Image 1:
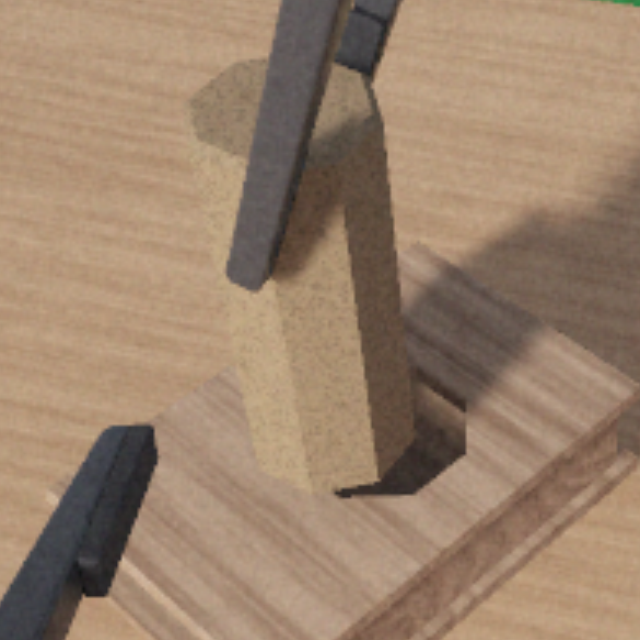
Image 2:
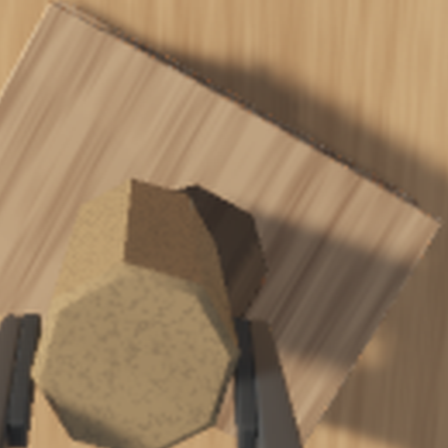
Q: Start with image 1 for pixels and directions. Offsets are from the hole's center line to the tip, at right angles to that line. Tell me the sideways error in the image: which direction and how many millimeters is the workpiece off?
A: Left, 7.4 mm

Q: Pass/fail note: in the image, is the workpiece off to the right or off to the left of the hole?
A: Off to the left

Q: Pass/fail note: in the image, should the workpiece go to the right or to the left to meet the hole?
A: To the right

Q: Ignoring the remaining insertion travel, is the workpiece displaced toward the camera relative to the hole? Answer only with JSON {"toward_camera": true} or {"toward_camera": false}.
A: {"toward_camera": true}

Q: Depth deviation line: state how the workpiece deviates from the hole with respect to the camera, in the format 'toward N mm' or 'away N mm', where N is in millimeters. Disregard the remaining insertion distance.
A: toward 5.7 mm

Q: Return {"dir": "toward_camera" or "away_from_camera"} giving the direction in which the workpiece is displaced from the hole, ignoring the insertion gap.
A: {"dir": "toward_camera"}
